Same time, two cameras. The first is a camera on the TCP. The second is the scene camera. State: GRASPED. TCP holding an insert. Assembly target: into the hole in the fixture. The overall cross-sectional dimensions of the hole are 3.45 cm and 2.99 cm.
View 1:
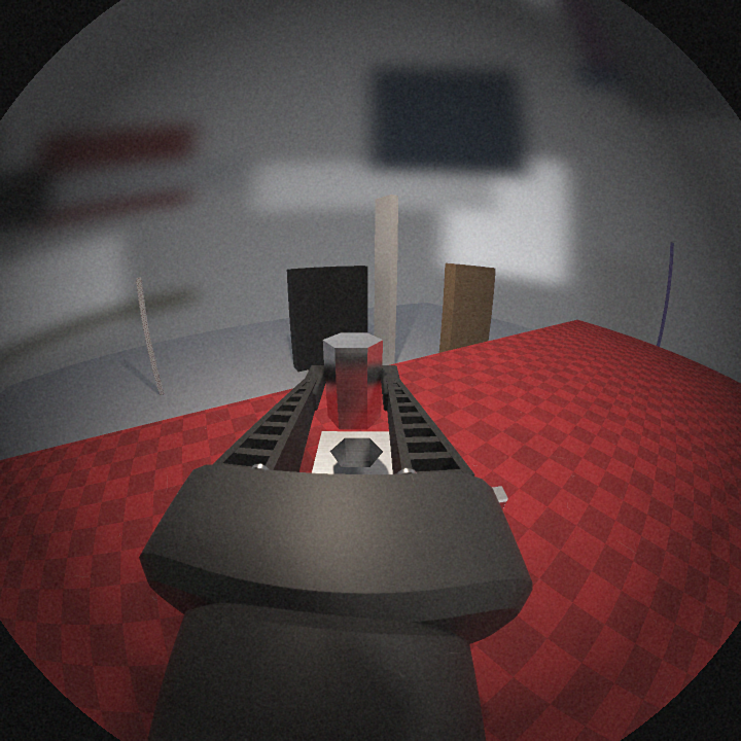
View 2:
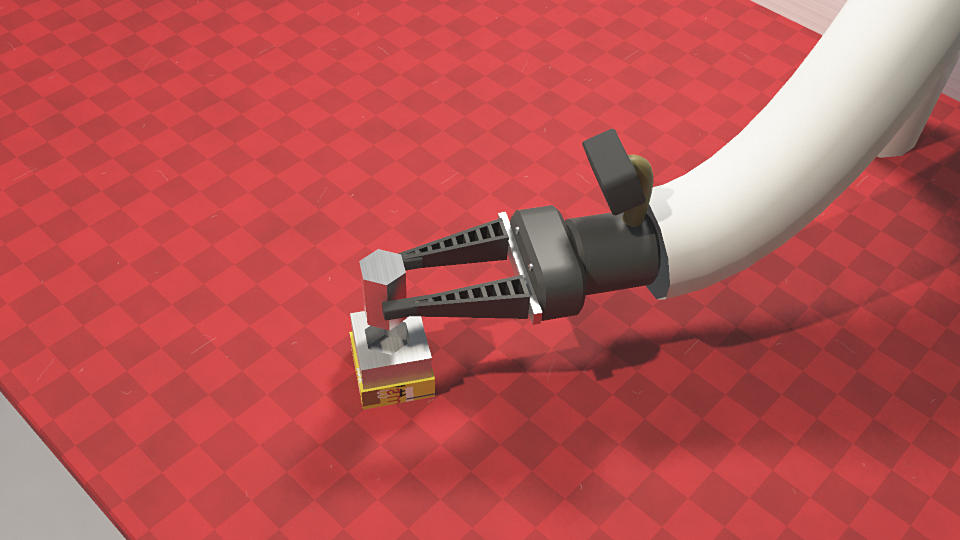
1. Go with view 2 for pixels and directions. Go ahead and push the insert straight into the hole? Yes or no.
Yes. It's lined up and straight, so slide it straight in.
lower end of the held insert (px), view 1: (354, 416)
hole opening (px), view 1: (356, 451)
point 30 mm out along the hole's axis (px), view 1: (355, 412)
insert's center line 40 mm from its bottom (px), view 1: (352, 352)
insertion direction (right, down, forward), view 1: [-0.01, 0.92, 0.39]
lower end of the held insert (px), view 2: (385, 312)
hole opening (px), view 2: (387, 335)
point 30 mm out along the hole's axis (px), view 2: (385, 308)
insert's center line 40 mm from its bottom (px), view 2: (382, 273)
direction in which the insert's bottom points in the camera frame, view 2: [-0.03, 0.66, 0.75]
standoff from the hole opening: 26.8 mm
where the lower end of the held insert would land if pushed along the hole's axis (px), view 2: (387, 336)
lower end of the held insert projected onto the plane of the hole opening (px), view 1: (355, 451)
